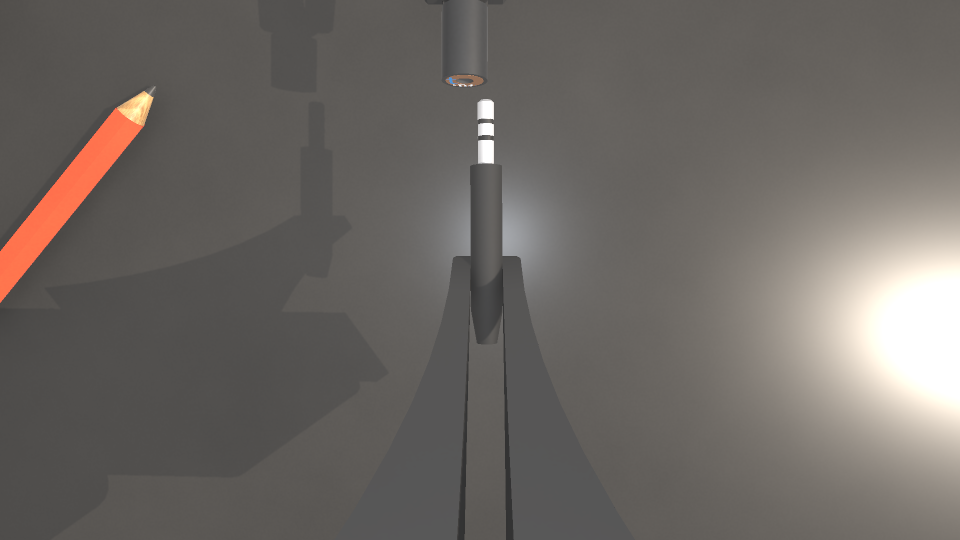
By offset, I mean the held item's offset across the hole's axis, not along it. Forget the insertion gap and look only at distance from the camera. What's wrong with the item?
Too far from the camera.
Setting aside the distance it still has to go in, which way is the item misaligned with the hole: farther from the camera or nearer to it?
Farther
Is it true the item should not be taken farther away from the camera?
Yes
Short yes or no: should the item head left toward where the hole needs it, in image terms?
Yes
